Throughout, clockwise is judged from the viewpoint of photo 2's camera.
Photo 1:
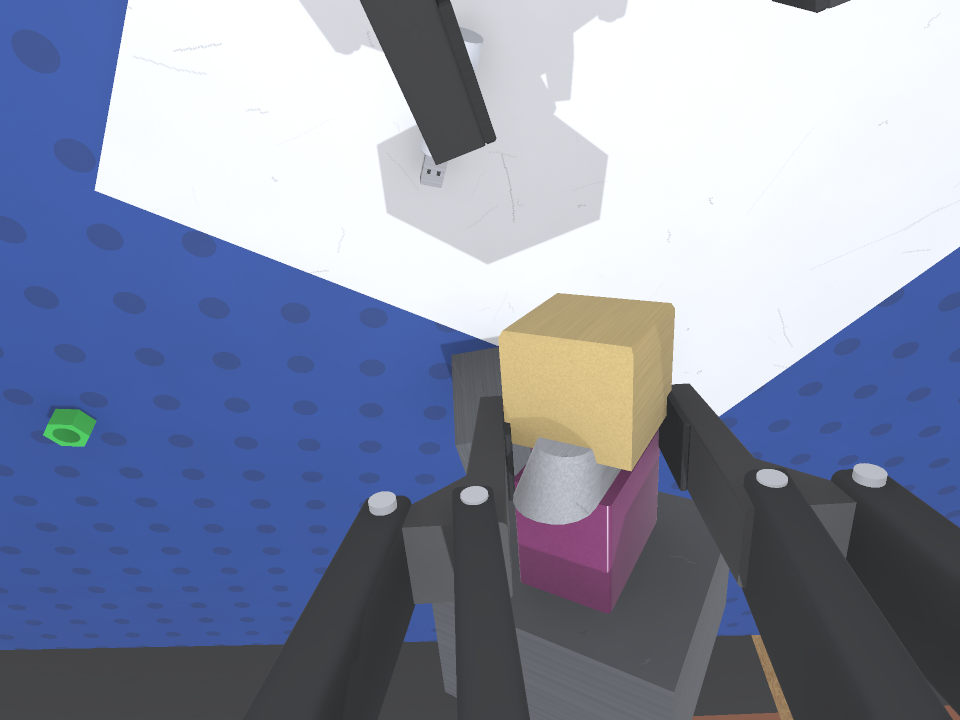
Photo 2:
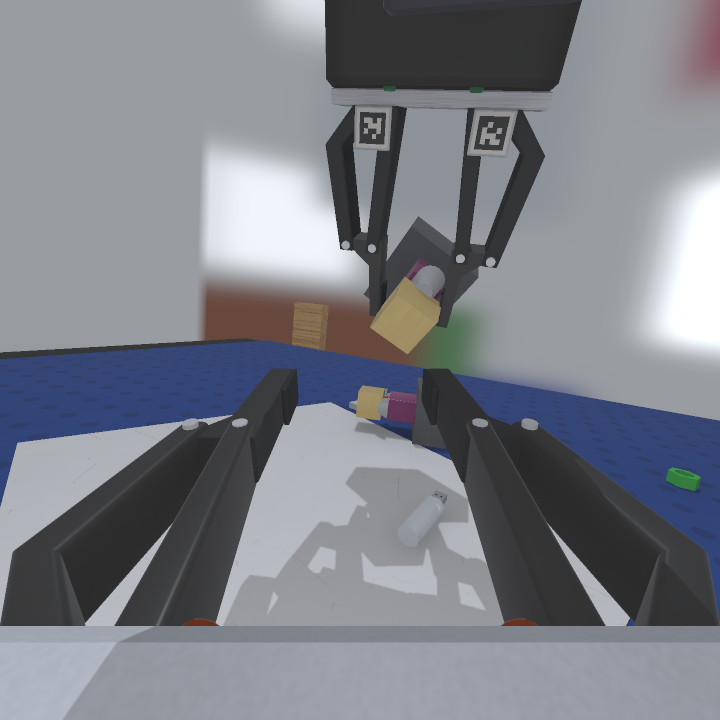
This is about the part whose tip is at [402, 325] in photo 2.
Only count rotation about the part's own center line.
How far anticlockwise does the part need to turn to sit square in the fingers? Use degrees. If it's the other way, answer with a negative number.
+30
